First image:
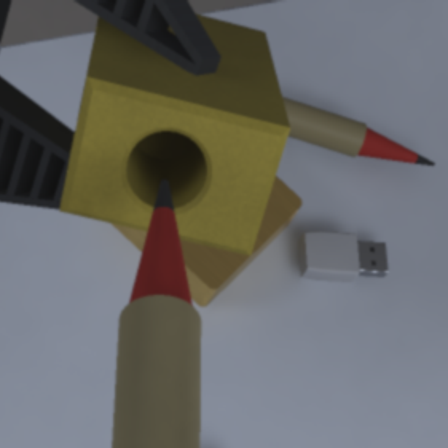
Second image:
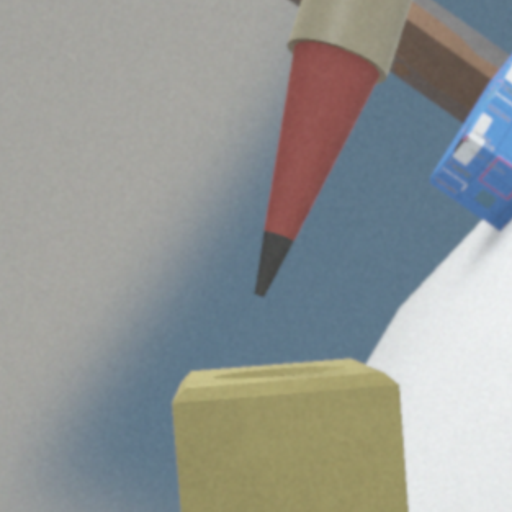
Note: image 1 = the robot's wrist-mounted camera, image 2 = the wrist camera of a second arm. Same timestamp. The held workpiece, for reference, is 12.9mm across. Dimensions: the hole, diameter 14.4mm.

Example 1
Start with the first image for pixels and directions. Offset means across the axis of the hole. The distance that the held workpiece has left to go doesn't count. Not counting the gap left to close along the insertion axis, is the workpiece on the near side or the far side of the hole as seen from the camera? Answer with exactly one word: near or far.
near

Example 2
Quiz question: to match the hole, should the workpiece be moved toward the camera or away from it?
Away from it

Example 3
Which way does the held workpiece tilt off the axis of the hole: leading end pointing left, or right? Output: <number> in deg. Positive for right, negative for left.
+1

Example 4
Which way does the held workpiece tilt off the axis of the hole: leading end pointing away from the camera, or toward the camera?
toward
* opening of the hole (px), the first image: (166, 172)
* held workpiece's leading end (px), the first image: (164, 182)
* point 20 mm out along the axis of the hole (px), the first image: (166, 216)
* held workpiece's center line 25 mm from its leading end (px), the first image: (161, 296)
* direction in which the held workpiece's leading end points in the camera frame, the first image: [0.02, -0.85, 0.53]
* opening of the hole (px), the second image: (279, 372)
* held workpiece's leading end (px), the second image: (259, 295)
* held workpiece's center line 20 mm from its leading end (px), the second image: (310, 140)
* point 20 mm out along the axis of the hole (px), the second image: (266, 208)
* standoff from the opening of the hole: 9.5 mm
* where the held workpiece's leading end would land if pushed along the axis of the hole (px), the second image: (265, 373)
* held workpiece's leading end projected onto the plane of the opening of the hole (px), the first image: (164, 162)

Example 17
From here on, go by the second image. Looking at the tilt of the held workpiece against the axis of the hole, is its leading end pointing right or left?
left

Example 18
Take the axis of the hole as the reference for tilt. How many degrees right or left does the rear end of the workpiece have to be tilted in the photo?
23° left.

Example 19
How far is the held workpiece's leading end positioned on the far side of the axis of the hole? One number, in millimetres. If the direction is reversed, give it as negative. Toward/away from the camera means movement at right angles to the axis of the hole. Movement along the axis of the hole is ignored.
-0.8

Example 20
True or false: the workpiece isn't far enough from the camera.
True

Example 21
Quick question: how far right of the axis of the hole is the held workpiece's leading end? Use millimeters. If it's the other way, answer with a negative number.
-1.7

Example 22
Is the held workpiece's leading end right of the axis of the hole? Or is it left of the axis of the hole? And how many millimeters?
left, 1.7 mm
